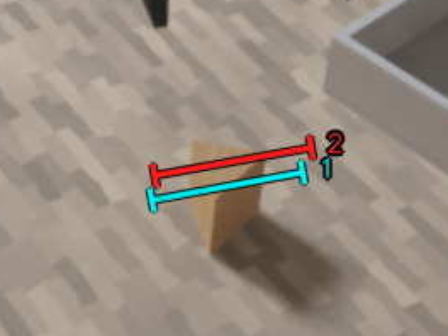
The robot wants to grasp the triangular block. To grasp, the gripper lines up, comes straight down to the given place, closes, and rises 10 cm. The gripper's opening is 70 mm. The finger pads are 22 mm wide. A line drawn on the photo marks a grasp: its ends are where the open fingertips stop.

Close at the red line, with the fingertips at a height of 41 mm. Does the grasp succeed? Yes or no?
No
